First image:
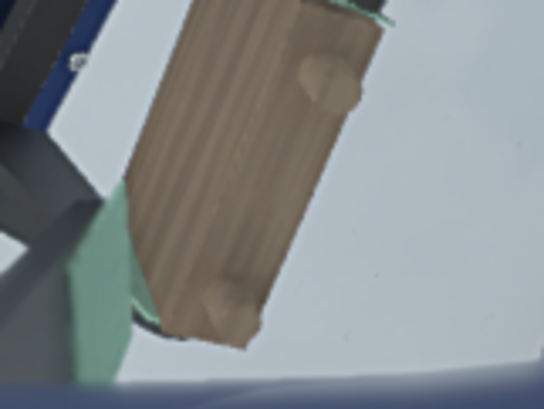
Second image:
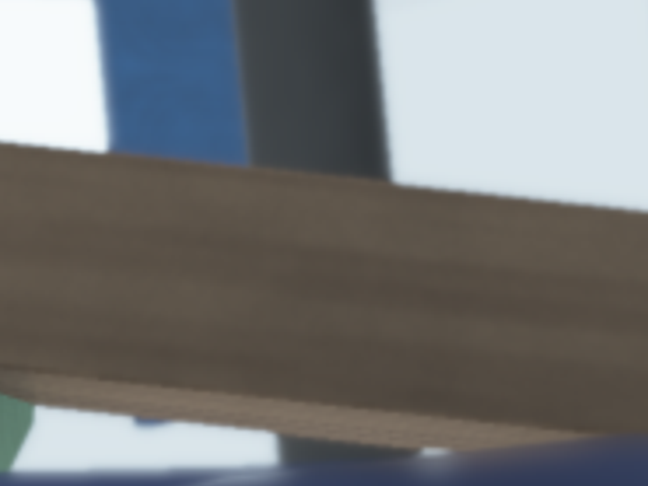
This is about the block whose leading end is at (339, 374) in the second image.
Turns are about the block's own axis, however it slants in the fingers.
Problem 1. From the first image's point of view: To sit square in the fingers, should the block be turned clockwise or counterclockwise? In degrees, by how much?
8 deg clockwise
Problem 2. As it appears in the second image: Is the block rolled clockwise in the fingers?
Yes
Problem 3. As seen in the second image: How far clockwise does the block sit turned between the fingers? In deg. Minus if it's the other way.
8
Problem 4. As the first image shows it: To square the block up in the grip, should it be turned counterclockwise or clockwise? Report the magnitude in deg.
8 deg clockwise
